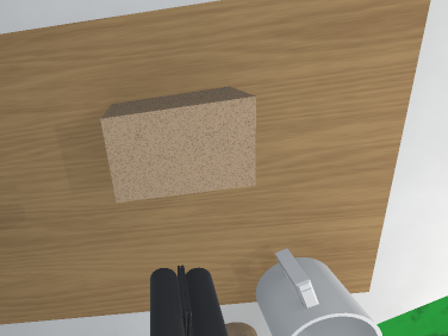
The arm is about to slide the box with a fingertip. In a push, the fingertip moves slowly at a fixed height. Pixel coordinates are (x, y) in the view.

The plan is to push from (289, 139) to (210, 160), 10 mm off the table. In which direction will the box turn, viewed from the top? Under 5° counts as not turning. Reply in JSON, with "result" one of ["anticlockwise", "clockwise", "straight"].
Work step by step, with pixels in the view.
In the view, it goes mostly left.
The center of mass is at (176, 140). Projected to the push's height, it's at (174, 133).
The push's line passes below the center of mass.
Pushing left, below the center of mass, turns it clockwise.
Answer: {"result": "clockwise"}
